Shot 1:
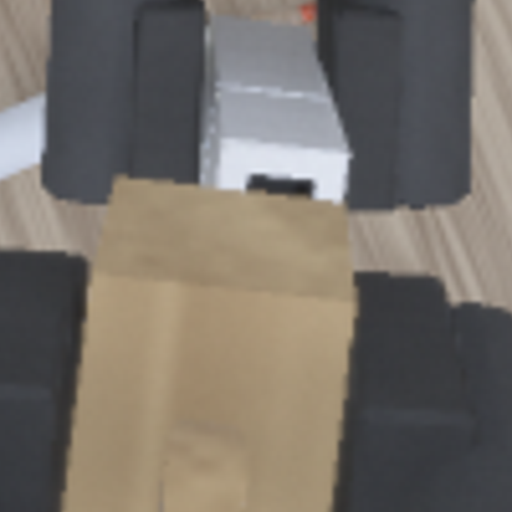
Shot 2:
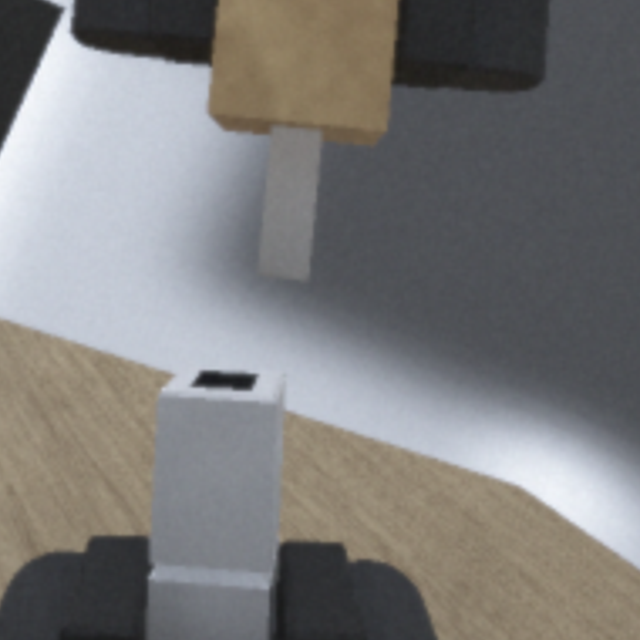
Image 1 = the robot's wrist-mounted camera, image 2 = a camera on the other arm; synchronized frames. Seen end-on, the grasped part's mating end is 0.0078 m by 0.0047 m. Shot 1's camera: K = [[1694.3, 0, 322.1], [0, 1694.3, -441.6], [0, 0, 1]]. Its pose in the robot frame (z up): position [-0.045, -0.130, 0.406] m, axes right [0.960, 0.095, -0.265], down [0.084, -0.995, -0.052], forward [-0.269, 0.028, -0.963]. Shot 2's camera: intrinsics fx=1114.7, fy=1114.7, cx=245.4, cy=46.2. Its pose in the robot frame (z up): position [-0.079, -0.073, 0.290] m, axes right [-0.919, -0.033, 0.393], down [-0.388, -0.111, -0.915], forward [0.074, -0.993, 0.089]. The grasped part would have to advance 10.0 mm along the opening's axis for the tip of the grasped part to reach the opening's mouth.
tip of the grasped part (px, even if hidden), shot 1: (218, 260)
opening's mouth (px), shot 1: (274, 230)
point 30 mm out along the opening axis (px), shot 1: (303, 404)
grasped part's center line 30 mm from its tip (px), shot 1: (201, 476)
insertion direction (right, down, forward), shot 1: [-0.09, 0.02, 1.00]
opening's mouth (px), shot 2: (225, 380)
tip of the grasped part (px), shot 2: (283, 276)
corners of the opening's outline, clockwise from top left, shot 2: (201, 370), (259, 373), (251, 391), (189, 387)
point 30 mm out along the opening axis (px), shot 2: (239, 64)
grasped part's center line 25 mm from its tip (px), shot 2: (308, 16)
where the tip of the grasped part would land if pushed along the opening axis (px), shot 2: (279, 385)
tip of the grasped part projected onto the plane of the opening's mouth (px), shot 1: (214, 212)

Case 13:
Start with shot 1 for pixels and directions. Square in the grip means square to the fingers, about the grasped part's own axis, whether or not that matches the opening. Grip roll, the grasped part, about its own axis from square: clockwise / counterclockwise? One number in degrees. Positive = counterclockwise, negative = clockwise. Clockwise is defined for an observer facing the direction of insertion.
-3

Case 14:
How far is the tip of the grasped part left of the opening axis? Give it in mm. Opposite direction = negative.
5

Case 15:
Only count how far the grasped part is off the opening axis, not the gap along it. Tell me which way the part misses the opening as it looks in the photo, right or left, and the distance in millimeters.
Left, 5 millimeters

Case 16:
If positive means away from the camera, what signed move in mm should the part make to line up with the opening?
+2 mm

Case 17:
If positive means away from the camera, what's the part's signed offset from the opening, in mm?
-2 mm

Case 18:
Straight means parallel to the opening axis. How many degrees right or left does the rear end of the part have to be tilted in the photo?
4° right.

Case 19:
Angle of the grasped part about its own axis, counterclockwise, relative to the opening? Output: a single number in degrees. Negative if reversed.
2

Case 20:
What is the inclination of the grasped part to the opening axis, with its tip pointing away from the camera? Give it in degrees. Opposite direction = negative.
-1

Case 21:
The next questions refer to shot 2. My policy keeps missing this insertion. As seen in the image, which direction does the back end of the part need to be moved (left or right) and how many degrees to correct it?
Left, 3 degrees

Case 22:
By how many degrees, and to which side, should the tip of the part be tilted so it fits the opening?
3° to the right
